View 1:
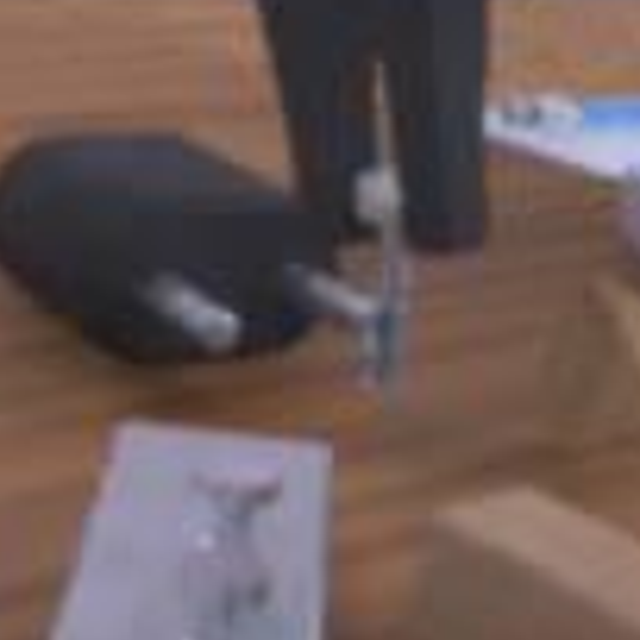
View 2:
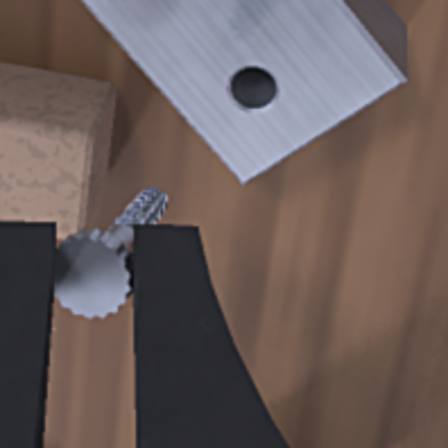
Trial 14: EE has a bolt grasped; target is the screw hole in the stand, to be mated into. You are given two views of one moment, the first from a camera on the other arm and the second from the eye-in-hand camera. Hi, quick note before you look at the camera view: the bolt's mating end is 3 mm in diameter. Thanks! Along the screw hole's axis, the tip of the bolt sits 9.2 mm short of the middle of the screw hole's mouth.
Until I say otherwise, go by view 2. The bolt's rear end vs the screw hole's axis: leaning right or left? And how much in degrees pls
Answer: left, 9°
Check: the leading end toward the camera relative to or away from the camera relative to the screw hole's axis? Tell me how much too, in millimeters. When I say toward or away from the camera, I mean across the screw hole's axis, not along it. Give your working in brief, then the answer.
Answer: View 2: leading end at (153, 201), screw hole at (253, 89)
View 1: leading end at (380, 382), screw hole at (242, 465)
Let g be the gap along the axis, d the offset away from view 2's camera, and s the offset to the right in view 2
s ≈ -6.3 mm
In view 2 it looks 12.4 mm out along the axis: 0.45 g + 0.89 d + 0.05 s = 12.4
In view 1 it looks 8.7 mm out along the axis: 0.93 g + 0.21 d + 0.3 s = 8.7
Solving: g = 9.2 mm, d = 9.6 mm
Answer: away, 9.6 mm
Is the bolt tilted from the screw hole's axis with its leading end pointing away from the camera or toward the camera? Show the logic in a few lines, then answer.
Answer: Leading end at (153, 201)
10 mm back along its center line: (122, 237)
If it were straight, that would be at (134, 258)
The difference has a component of 15.3 px toward the camera
At about 9.28 px/mm, that's 15.3 / 9.28 = 1.6 mm
Its rear end leans asin(1.6 / 10) = 9° that way, so its leading end points away from the camera
Answer: away
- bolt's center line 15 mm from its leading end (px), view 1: (393, 234)
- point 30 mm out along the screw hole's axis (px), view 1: (275, 143)
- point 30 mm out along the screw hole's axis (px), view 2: (214, 258)
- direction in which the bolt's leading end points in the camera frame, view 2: [0.30, -0.29, 0.91]
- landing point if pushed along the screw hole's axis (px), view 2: (169, 155)
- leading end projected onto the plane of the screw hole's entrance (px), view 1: (368, 476)
